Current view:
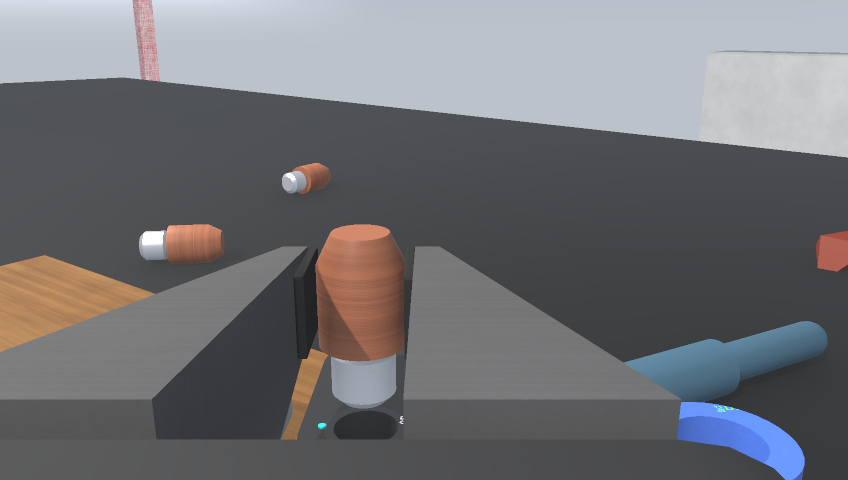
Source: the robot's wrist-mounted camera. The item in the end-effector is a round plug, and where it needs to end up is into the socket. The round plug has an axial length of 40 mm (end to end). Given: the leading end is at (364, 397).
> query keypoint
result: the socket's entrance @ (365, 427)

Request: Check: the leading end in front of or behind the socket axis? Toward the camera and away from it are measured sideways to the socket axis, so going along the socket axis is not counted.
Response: In front

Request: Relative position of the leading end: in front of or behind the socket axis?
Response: In front

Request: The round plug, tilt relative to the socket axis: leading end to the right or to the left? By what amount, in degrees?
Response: 0 degrees

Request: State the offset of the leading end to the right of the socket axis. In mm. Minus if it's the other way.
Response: -0.1

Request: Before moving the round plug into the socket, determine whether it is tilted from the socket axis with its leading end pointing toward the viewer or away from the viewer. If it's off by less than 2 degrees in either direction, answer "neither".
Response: neither

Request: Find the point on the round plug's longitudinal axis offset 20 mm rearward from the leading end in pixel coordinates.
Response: (362, 317)

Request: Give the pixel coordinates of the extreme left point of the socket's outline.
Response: (333, 428)

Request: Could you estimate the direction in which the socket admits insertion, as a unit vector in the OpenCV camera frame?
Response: [0.00, 0.96, 0.29]

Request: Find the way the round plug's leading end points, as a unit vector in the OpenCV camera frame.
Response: [0.00, 0.96, 0.29]

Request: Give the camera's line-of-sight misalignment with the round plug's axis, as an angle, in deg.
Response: 61

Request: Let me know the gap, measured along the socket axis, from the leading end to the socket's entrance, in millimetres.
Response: 8.7

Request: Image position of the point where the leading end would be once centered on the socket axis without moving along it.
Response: (365, 394)

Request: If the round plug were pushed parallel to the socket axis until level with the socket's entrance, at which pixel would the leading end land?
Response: (365, 430)
